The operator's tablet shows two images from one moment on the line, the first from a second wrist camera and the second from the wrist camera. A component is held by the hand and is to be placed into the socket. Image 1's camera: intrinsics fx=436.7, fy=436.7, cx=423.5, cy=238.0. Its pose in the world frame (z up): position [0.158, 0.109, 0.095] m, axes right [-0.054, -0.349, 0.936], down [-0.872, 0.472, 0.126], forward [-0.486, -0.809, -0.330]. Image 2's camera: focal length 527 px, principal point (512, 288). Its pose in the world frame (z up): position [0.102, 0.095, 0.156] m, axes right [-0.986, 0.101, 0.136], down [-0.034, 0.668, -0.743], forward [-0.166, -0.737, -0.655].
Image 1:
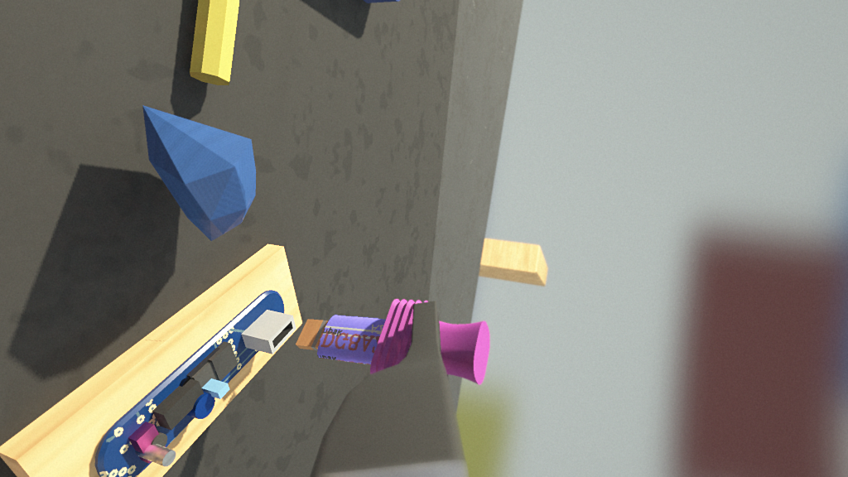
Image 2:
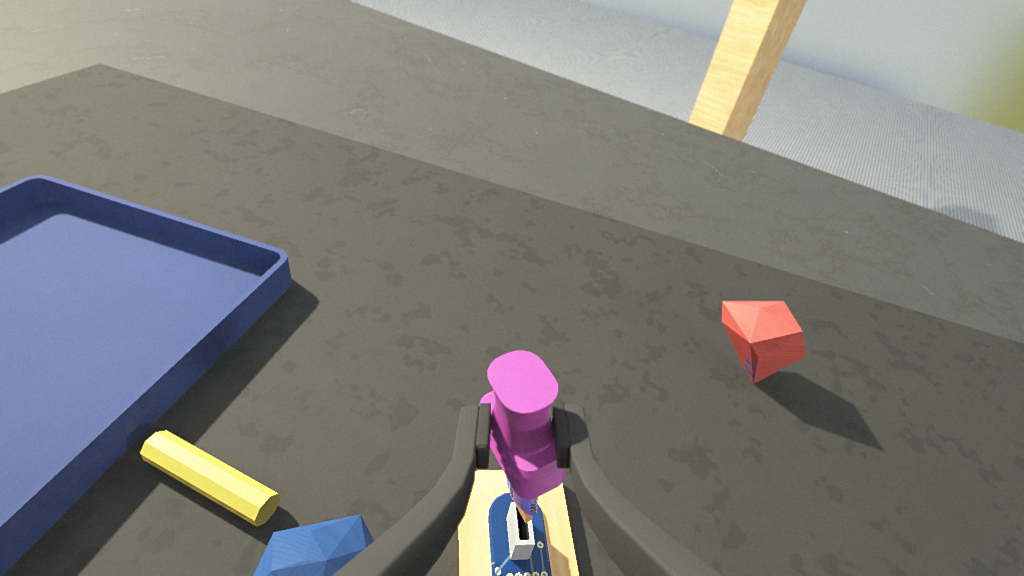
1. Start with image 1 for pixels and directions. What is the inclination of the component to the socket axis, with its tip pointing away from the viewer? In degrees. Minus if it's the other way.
6
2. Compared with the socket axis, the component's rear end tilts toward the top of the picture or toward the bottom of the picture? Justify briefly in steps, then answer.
Tip at (303, 333)
50 mm back along its center line: (470, 350)
If it were straight, that would be at (472, 372)
The difference has a component of 20.3 px toward the top of the picture
At about 4.2 px/mm, that's 20.3 / 4.2 = 4.8 mm
Its rear end leans asin(4.8 / 50) = 6° that way, so its tip points toward the bottom of the picture
Answer: Up
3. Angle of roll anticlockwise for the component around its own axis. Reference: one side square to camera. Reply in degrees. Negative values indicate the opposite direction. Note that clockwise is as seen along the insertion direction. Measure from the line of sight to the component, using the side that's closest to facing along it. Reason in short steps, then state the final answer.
Across its tip, its midline runs from (297, 345) to (308, 321)
Square to the camera, that would run from (300, 347) to (305, 319)
So it's rolled about 25° clockwise
Answer: -25
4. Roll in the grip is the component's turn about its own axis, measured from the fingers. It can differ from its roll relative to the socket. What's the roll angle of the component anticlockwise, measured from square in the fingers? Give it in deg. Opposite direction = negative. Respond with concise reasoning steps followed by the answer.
Across its tip, its midline runs from (297, 345) to (308, 321)
Square in the fingers, that would run from (294, 341) to (311, 325)
So it's rolled about 27° anticlockwise
Answer: 27
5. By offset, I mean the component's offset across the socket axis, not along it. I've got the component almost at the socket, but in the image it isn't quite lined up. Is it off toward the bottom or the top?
top
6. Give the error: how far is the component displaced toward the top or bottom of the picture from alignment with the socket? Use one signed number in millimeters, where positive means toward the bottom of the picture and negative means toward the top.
-1.6 mm
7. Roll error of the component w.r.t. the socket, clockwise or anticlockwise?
Anticlockwise
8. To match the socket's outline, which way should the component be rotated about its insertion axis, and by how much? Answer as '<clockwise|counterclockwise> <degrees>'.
clockwise 21
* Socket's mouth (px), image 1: (283, 334)
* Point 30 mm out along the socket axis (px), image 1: (375, 356)
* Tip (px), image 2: (521, 507)
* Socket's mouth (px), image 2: (522, 522)
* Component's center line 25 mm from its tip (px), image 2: (521, 456)
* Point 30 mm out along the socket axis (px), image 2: (542, 463)
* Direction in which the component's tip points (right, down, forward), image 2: [0.01, 0.74, 0.67]
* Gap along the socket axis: 6.6 mm
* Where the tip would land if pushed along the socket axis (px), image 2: (517, 519)
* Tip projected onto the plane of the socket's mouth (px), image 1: (284, 328)
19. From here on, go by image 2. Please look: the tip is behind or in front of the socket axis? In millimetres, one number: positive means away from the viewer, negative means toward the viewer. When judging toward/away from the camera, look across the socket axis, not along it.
0.4
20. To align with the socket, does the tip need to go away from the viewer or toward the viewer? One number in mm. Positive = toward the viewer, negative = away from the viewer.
0.4
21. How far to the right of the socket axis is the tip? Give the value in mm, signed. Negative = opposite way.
-1.5
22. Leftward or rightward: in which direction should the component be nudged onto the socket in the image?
Rightward
